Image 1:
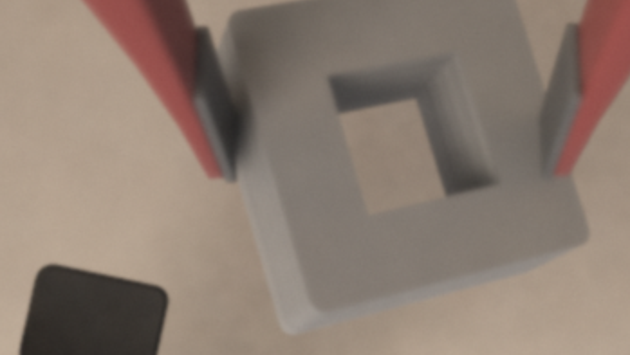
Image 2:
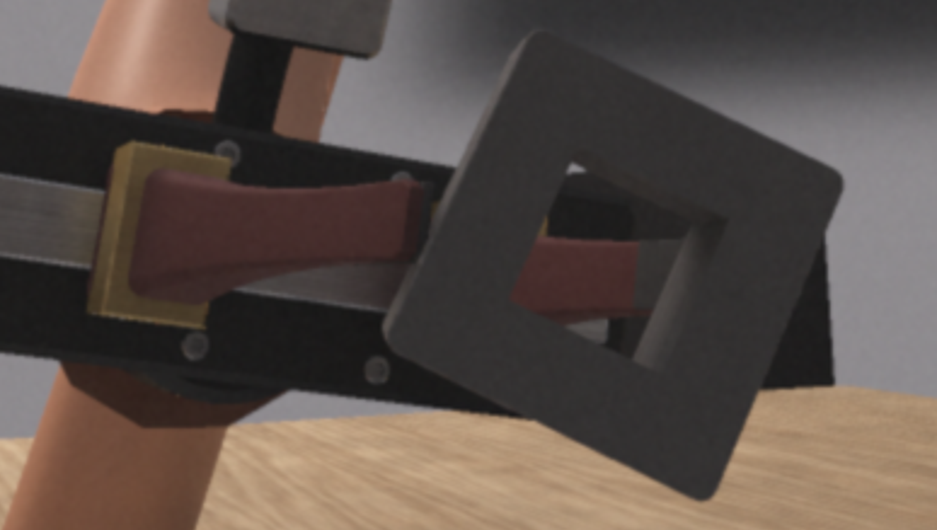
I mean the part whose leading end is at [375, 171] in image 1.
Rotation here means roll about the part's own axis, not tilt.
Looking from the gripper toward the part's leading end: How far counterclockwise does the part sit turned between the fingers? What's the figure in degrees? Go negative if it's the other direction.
17
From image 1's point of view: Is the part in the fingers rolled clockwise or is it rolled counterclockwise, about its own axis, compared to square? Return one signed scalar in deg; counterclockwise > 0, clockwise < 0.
17
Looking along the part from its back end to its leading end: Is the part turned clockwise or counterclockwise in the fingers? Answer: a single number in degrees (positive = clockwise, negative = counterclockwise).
-17
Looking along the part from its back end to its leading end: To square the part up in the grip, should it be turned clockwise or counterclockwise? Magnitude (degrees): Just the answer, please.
clockwise, 17°
